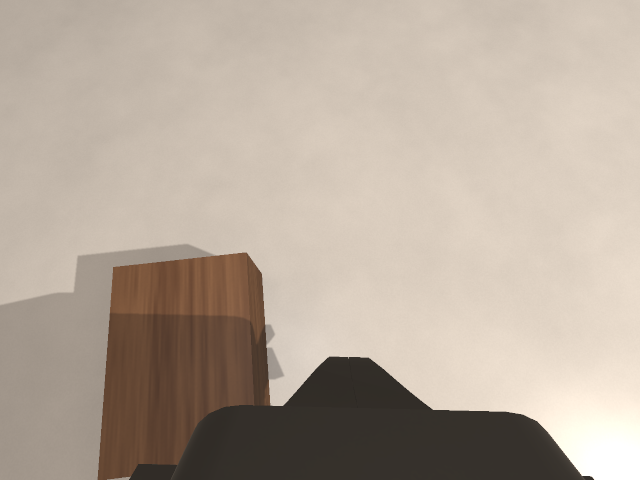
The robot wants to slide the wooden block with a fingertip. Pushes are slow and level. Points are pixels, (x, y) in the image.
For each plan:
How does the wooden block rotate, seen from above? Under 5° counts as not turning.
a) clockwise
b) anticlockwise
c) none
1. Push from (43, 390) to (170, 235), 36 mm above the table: a
